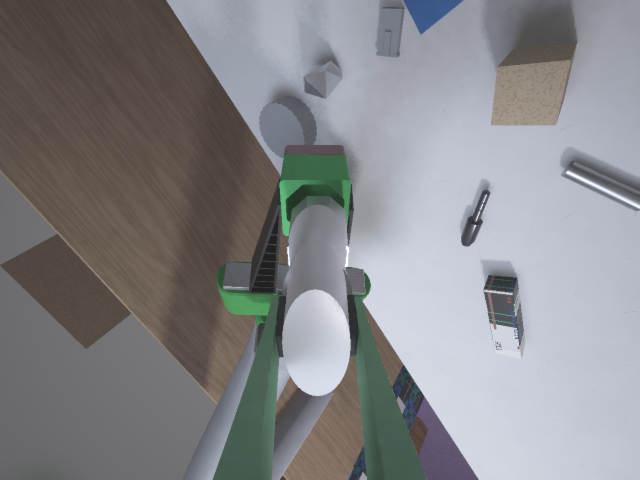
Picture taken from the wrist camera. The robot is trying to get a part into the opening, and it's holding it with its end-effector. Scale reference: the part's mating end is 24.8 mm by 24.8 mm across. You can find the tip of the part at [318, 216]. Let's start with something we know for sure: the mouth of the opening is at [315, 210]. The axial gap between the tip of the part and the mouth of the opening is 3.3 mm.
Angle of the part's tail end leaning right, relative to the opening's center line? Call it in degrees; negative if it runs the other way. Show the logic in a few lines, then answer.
Tip at [318, 216]
50 mm back along its center line: [317, 297]
If it were straight, that would be at [320, 298]
The difference has a component of 3.6 px left
At about 2.77 px/mm, that's 3.6 / 2.77 = 1.3 mm
Its tail end leans asin(1.3 / 50) = 1° that way, so its tip points right
Answer: -1
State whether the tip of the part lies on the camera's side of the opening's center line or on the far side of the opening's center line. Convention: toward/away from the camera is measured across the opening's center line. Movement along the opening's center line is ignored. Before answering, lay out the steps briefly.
Tip at [318, 216], opening at [315, 210]
Gap along the axis ≈ 3.3 mm
Pushed straight in, it lands at [318, 212]
Its miss has a component of 3.0 px away from the camera
Scale that way ≈ 1.69 px/mm
Offset = 3.0 / 1.69 = 1.8 mm
Answer: far side
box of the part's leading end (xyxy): [293, 195, 343, 235]
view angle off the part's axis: 35°
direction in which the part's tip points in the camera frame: [0.02, -0.64, 0.77]
